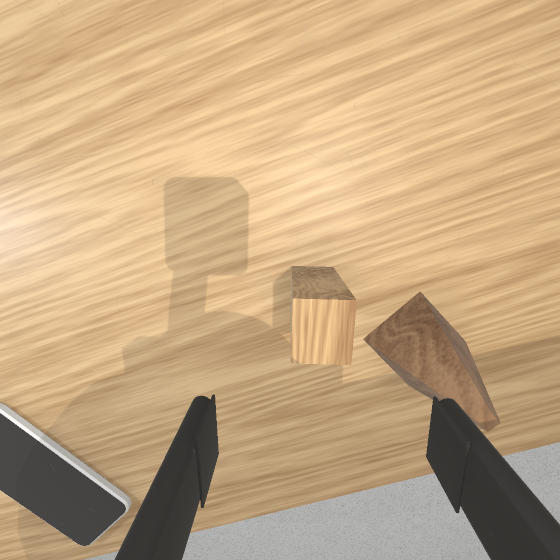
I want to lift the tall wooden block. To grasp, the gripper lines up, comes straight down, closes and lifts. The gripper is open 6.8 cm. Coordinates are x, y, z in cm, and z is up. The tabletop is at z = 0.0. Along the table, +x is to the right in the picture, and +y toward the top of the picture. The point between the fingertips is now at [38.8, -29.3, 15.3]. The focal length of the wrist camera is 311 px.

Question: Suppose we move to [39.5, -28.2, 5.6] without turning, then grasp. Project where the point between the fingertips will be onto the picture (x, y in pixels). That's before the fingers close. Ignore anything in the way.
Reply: [316, 301]

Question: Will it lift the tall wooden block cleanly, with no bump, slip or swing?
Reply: Yes.
